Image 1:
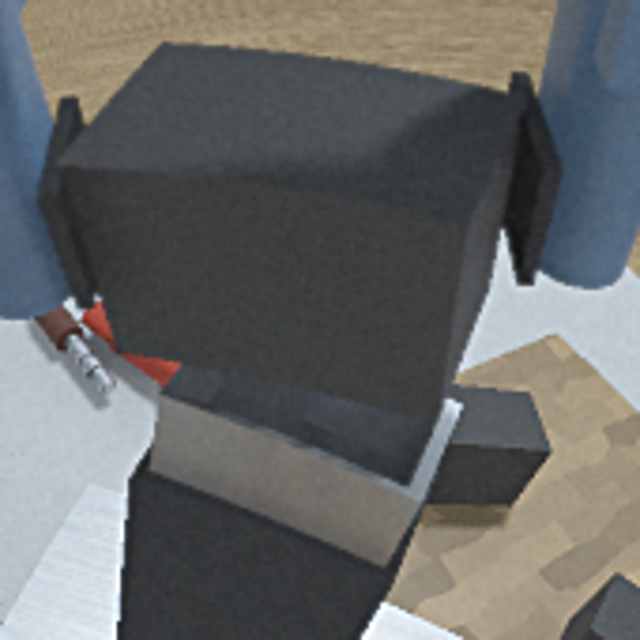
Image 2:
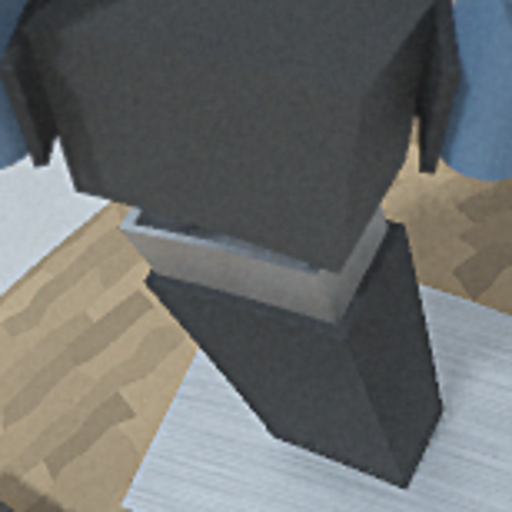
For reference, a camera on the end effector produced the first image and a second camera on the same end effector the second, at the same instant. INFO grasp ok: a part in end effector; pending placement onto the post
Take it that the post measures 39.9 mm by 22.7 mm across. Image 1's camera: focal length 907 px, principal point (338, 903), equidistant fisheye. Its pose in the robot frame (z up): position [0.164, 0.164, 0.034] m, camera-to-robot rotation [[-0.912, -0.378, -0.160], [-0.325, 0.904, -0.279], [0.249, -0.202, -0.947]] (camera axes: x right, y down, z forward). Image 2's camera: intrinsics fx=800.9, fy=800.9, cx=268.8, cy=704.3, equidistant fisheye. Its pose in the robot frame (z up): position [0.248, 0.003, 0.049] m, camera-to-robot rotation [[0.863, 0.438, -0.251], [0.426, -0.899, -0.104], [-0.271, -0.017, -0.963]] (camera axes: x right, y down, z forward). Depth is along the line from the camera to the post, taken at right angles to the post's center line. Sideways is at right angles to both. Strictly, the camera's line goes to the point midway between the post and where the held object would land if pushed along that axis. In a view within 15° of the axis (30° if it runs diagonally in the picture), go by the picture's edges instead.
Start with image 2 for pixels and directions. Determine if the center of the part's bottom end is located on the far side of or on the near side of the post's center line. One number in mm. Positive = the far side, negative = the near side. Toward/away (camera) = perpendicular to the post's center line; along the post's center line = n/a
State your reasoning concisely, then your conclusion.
Image 2: bottom at (241, 170), post at (240, 197)
Image 1: bottom at (306, 313), post at (317, 395)
Let g be the gap along the axis, d the offset away from image 2's camera, and s the offset to the right in image 2
s ≈ 2.2 mm
In image 2 it looks 3.9 mm out along the axis: 0.65 g + 0.76 d - 0.01 s = 3.9
In image 1 it looks 10.8 mm out along the axis: 0.71 g - 0.53 d - 0.46 s = 10.8
Solving: g = 12.5 mm, d = -5.5 mm
So: -5.5
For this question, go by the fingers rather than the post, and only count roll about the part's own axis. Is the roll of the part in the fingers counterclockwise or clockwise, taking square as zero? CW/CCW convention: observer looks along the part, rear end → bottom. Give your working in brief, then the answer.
Across its bottom, its midline runs from (118, 138) to (374, 215)
Square in the fingers, that would run from (101, 172) to (384, 179)
So it's rolled about 22° clockwise
So: Clockwise
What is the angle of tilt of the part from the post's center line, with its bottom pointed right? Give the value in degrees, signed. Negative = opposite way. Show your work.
Bottom at (241, 170)
30 mm back along its center line: (233, 23)
If it were straight, that would be at (170, 43)
The difference has a component of 64.8 px right
At about 7.84 px/mm, that's 64.8 / 7.84 = 8.3 mm
Its rear end leans asin(8.3 / 30) = 16° that way, so its bottom points left
So: -16
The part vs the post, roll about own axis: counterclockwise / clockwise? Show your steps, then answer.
Across its bottom, its midline runs from (118, 138) to (374, 215)
Matched to the post, that would run from (121, 135) to (372, 218)
So it's rolled about 2° counterclockwise
So: Counterclockwise
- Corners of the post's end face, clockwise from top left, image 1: (223, 305), (462, 404), (421, 502), (159, 394)
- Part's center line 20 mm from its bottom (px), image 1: (301, 207)
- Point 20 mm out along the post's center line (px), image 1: (354, 297)
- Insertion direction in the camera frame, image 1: [-0.25, 0.20, 0.95]
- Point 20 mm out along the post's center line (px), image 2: (200, 127)
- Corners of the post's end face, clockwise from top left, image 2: (176, 134), (372, 172), (316, 276), (118, 228)
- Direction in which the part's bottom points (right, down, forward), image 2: [0.01, 0.10, 1.00]
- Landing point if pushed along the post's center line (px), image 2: (263, 212)
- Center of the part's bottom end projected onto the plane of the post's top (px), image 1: (287, 372)
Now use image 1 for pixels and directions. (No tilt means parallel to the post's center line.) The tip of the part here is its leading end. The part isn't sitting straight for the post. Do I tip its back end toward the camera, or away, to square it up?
Away
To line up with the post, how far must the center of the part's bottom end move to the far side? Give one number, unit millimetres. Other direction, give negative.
-2.9
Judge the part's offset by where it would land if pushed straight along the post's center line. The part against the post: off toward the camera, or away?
away
